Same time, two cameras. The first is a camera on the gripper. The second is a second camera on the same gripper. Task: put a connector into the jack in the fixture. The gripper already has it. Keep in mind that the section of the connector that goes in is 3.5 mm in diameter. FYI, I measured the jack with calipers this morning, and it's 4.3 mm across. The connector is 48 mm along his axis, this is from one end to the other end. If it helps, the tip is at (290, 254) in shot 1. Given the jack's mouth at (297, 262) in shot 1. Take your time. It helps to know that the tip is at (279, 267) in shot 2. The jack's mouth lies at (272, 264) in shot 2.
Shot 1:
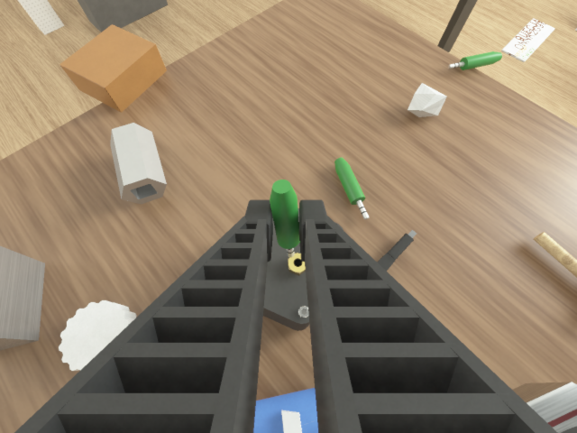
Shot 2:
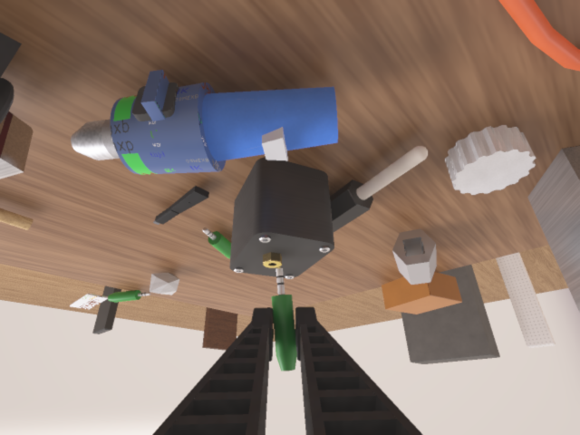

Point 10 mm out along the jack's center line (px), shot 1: (298, 256)
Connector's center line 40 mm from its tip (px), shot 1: (283, 201)
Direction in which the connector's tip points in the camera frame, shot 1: [0.08, 0.63, 0.78]
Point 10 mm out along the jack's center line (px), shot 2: (272, 283)
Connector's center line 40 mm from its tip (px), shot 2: (286, 350)
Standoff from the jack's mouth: 0 mm
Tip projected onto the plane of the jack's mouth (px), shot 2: (279, 266)
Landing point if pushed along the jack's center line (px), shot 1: (290, 255)
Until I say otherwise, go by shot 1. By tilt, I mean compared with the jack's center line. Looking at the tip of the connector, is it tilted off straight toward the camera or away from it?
Toward
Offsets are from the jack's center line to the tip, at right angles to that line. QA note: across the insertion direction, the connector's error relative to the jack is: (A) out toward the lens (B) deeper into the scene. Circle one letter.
B
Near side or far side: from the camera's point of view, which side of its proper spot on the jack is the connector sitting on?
Far side
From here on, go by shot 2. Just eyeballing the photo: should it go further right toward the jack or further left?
It should go further left.
